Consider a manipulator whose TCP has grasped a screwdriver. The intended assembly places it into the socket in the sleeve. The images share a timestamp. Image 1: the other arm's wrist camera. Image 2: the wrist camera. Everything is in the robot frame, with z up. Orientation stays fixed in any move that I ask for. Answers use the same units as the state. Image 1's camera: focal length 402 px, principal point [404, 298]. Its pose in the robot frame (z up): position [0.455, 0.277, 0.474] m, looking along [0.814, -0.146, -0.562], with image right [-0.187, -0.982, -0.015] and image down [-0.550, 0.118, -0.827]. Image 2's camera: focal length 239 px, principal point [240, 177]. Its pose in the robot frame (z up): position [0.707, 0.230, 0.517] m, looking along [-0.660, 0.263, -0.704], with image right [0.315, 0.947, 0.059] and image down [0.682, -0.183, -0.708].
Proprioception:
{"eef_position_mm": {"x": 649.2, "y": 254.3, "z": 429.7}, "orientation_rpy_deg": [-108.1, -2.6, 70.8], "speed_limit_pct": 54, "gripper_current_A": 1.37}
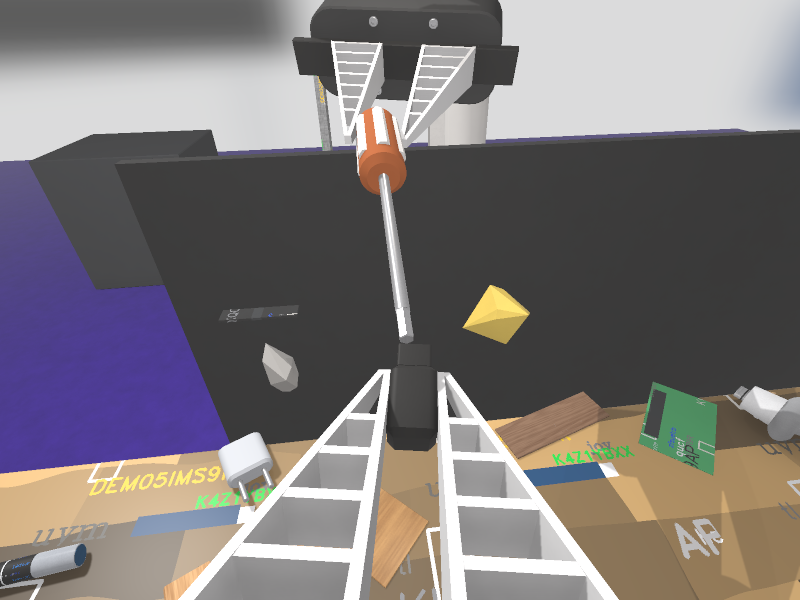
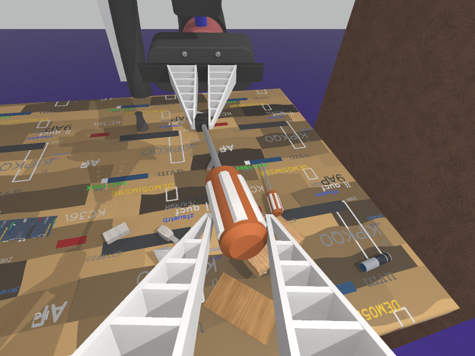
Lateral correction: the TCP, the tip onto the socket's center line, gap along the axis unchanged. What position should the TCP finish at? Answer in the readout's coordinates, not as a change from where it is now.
{"x": 649.0, "y": 252.1, "z": 428.7}
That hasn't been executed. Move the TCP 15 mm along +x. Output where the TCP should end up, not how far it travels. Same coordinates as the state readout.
{"x": 664.2, "y": 254.3, "z": 429.7}
